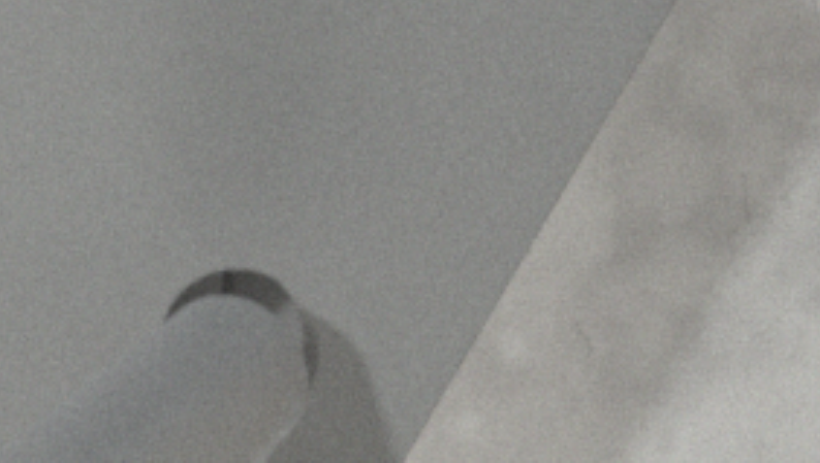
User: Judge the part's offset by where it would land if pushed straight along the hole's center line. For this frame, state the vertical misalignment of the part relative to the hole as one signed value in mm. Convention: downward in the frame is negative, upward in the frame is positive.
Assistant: +1.6 mm

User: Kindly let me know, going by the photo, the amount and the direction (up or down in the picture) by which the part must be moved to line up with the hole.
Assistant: Down, 1.6 mm

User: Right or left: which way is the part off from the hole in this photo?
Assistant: It's off to the left.

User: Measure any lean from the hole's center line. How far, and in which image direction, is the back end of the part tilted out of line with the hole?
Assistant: 33° to the left

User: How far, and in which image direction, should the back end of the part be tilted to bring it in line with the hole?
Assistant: 33° to the right

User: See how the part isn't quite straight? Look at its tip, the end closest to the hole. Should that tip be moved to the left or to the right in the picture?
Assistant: Left
